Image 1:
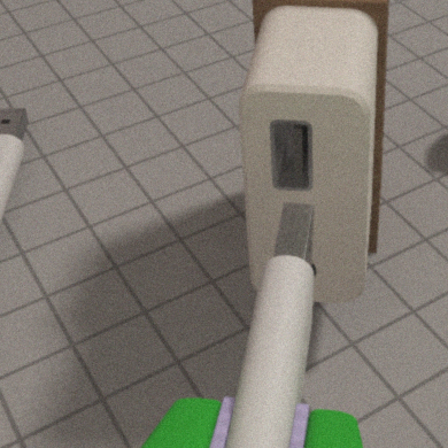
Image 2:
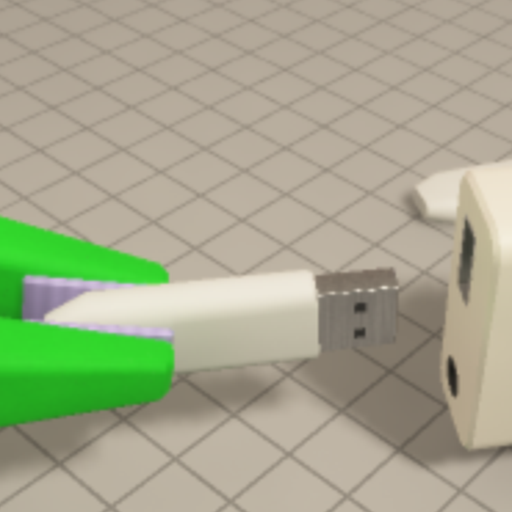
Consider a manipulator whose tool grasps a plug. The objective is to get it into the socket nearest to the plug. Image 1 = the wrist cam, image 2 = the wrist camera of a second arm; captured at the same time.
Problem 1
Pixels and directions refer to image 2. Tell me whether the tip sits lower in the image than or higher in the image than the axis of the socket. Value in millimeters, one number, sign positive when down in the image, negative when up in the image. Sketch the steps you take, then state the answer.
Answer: Tip at [394, 306], socket at [466, 261]
Gap along the axis ≈ 11.2 mm
Pushed straight in, it lands at [466, 298]
Its miss has a component of 36.9 px down in the image
Scale that way ≈ 6.62 px/mm
Offset = 36.9 / 6.62 = 5.6 mm
Answer: +5.6
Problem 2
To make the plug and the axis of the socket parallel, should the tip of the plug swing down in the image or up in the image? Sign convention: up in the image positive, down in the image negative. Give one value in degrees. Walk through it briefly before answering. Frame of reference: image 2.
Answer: Tip at [394, 306]
30 mm back along its center line: [191, 328]
If it were straight, that would be at [191, 327]
The difference has a component of 0.8 px down in the image
At about 6.91 px/mm, that's 0.8 / 6.91 = 0.1 mm
Its rear end leans asin(0.1 / 30) = 0° that way
Answer: 0
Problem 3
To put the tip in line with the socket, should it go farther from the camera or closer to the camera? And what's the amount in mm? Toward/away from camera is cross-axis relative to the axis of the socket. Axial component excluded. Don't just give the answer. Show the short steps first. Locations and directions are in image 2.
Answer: Image 2: tip at [394, 306], socket at [466, 261]
Image 1: tip at [298, 232], socket at [291, 156]
Let g be the gap along the axis, d the offset away from image 2's camera, and s the offset downward in image 2
s ≈ 5.6 mm
In image 2 it looks 11.3 mm out along the axis: 0.97 g + 0.25 d - 0.01 s = 11.3
In image 1 it looks 3.2 mm across the axis (right is positive): -0.62 d + 0.78 s = 3.2
Solving: g = 11.2 mm, d = 1.9 mm
Answer: 1.9 mm closer
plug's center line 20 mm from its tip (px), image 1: [280, 338]
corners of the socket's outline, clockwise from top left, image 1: [273, 122], [307, 124], [308, 188], [276, 186]
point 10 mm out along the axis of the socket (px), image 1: [283, 198]
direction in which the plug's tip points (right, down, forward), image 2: [0.98, -0.12, 0.18]
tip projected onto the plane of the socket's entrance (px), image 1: [306, 184]
